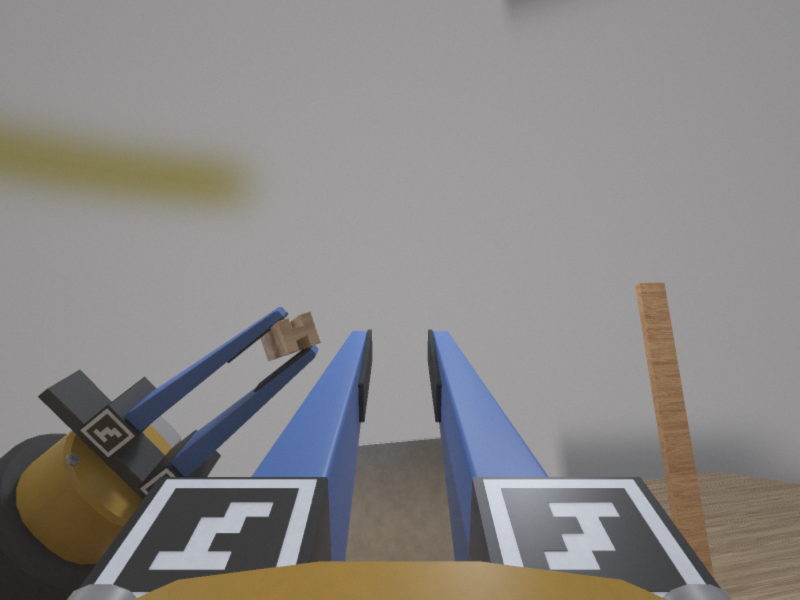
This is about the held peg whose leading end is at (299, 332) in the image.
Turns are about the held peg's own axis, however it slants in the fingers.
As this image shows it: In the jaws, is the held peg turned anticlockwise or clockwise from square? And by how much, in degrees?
clockwise, 23.3 degrees
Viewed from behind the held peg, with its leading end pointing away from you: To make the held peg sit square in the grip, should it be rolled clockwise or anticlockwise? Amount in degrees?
clockwise, 23.3 degrees
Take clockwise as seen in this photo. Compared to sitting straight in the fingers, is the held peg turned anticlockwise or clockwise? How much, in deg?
clockwise, 23.3 degrees
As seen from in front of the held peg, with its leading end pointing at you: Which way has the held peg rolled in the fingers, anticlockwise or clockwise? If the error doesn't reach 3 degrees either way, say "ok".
clockwise
